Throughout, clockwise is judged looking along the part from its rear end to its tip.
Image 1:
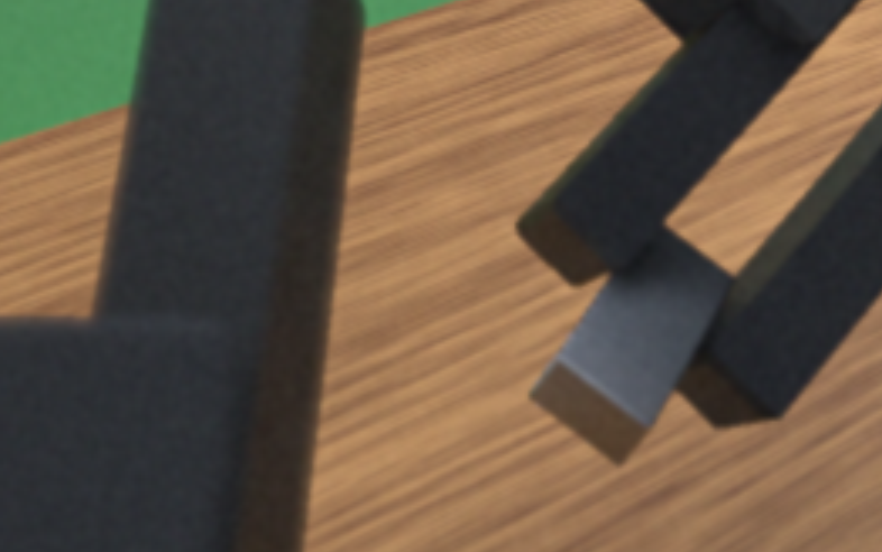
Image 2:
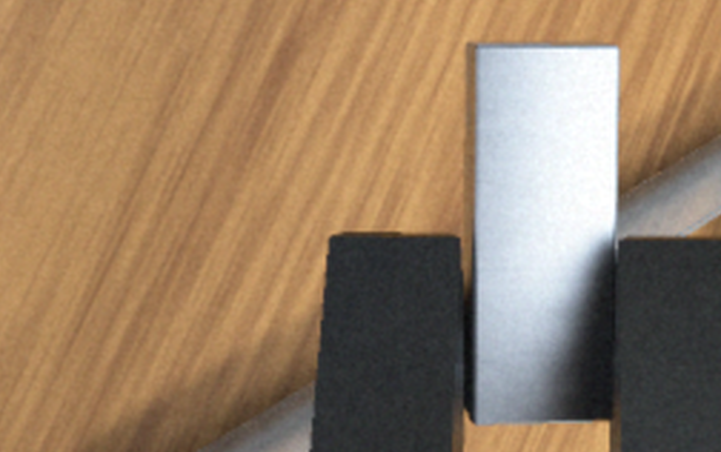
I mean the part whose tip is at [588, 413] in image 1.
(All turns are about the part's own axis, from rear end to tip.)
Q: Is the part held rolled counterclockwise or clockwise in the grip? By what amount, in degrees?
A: clockwise, 9°
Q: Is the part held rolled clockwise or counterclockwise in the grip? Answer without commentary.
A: clockwise
